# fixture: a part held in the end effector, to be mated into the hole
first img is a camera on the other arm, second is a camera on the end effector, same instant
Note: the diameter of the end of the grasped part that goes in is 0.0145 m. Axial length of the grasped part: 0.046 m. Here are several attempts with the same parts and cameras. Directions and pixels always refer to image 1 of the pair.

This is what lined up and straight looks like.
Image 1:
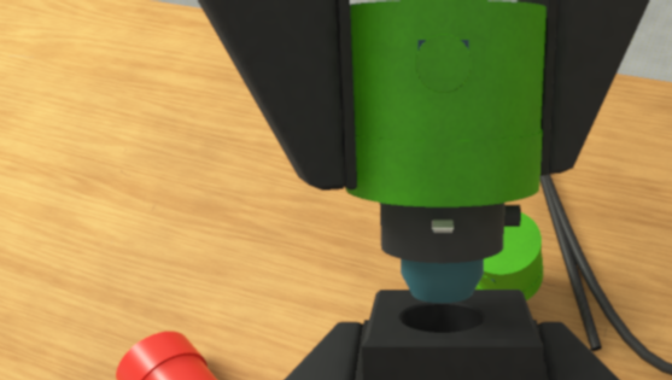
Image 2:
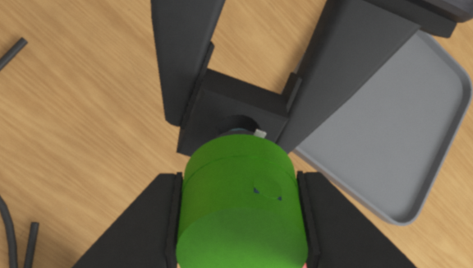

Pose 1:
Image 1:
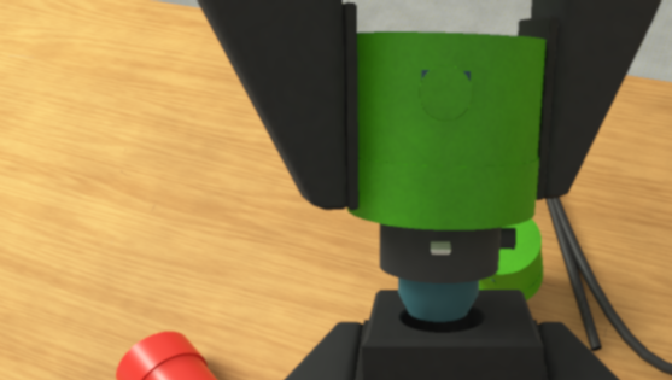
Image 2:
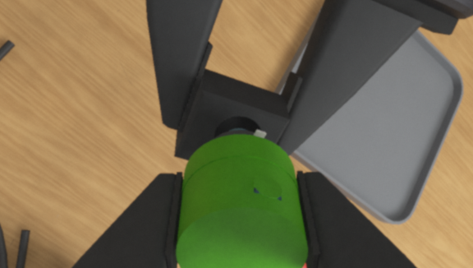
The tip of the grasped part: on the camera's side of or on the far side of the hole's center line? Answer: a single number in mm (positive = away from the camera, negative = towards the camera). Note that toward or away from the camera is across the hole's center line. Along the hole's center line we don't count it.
1.8
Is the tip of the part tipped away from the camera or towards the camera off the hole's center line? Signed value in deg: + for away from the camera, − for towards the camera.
-1
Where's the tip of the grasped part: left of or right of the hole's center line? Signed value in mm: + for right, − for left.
-0.8
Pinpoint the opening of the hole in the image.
[442, 316]

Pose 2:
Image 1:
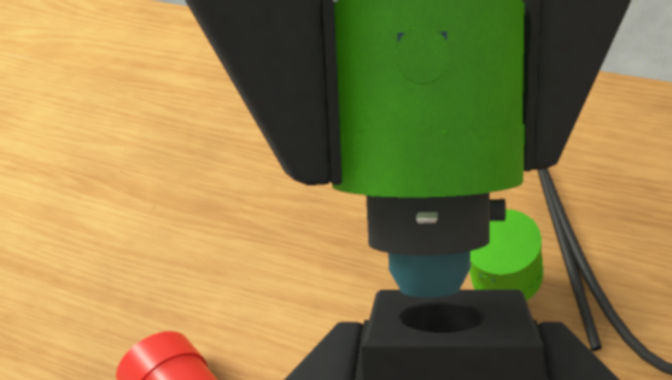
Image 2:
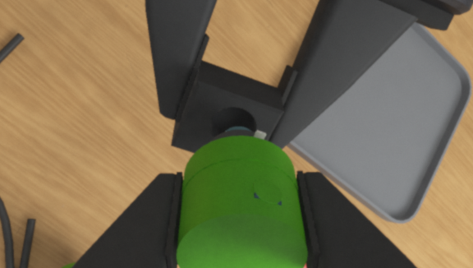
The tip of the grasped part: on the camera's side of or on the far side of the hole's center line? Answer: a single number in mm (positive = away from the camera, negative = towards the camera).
0.9
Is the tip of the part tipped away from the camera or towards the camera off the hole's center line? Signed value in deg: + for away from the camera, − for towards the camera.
-2
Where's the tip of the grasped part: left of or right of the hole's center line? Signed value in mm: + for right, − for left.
-2.1
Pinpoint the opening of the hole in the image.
[442, 316]

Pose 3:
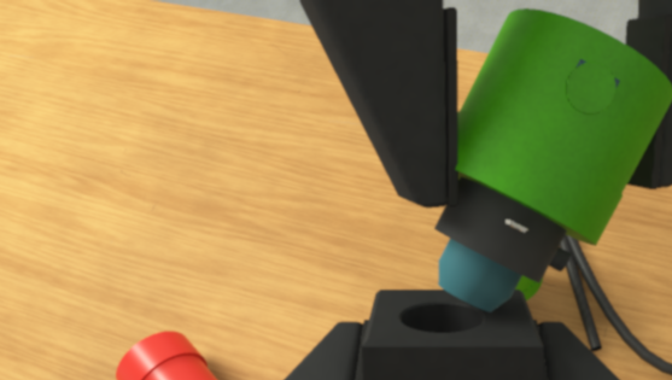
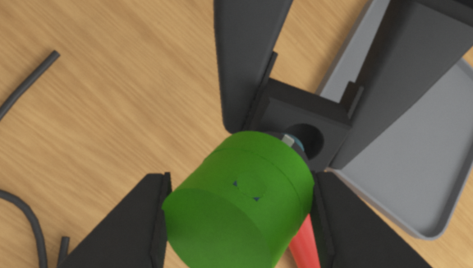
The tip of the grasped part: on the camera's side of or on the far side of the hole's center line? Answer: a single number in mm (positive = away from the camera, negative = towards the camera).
1.6
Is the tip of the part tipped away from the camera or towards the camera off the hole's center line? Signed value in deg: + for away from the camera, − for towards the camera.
-13
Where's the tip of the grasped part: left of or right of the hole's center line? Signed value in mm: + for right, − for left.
4.0
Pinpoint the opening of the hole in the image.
[442, 316]

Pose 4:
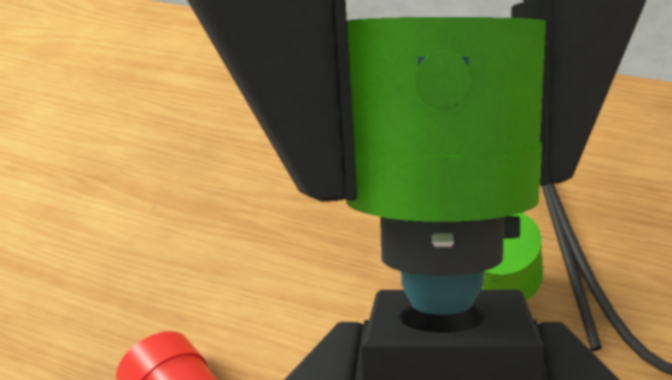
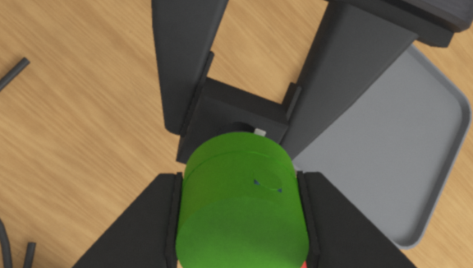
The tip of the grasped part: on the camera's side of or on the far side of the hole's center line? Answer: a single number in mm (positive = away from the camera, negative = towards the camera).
0.0
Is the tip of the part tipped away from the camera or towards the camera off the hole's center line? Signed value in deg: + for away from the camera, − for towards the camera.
0
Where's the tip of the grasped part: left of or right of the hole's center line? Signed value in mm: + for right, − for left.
0.0
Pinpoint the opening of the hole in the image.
[442, 316]

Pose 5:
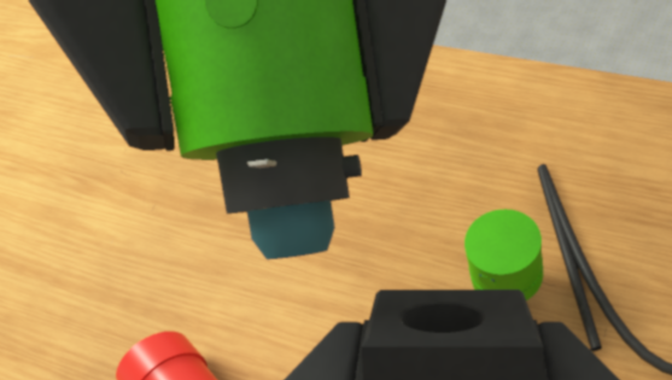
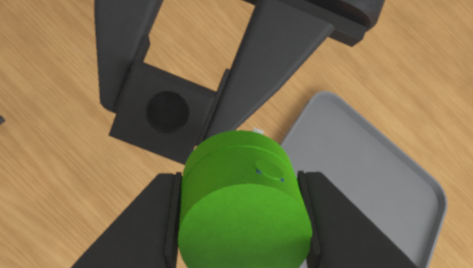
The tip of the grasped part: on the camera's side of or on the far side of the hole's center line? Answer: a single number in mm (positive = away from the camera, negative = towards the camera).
4.0
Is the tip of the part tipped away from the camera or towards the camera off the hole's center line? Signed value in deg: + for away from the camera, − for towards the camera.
-12
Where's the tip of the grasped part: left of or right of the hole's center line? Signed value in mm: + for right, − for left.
-25.1
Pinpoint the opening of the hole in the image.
[442, 316]
